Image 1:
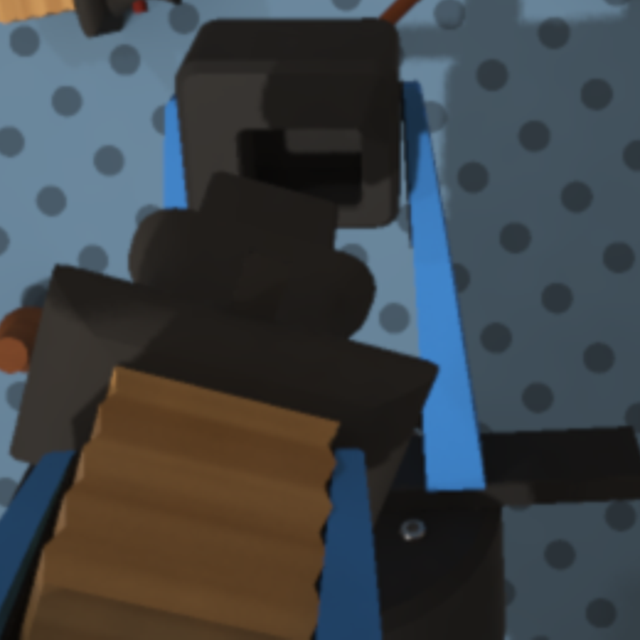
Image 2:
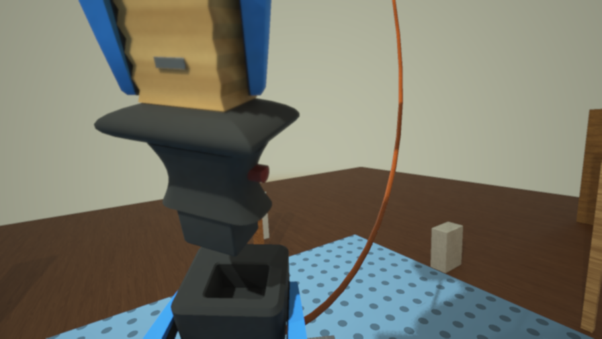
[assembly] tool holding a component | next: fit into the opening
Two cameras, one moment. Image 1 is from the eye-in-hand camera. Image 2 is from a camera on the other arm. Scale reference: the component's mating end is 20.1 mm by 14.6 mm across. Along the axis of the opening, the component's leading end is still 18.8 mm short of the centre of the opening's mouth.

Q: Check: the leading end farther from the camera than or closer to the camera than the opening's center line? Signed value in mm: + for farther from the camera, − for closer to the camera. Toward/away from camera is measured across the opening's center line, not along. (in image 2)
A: 2.6
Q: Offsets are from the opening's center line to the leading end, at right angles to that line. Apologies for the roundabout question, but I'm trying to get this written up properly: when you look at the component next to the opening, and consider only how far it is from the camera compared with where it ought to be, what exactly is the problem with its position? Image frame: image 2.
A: It's too far from the camera
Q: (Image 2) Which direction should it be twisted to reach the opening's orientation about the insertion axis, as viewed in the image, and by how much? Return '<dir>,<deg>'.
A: counterclockwise,19
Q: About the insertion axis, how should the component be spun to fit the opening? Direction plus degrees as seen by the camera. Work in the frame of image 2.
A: CCW 19°
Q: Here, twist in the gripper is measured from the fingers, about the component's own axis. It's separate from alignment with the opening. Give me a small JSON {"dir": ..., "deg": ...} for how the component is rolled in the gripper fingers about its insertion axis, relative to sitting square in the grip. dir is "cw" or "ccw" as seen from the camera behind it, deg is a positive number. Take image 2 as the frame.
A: {"dir": "cw", "deg": 19}
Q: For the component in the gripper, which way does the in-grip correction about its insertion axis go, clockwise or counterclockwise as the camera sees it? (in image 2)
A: counterclockwise
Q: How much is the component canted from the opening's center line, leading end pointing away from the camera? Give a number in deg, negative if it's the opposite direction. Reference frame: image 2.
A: 0
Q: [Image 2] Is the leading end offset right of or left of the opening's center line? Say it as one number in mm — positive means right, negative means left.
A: -2.9
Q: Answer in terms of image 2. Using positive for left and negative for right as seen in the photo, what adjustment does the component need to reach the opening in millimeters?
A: -2.9 mm
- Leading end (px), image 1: (265, 223)
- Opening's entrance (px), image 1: (301, 169)
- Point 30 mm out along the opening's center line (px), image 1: (281, 274)
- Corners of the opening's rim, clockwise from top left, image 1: (238, 131), (360, 130), (362, 207), (244, 208)
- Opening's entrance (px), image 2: (238, 279)
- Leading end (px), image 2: (222, 235)
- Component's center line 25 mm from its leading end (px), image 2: (211, 169)
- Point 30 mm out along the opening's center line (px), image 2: (228, 210)
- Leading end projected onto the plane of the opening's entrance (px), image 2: (229, 275)
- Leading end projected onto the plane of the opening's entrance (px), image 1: (280, 162)
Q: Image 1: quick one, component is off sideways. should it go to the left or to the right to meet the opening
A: to the right
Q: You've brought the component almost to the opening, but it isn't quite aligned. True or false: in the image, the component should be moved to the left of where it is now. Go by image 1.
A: False
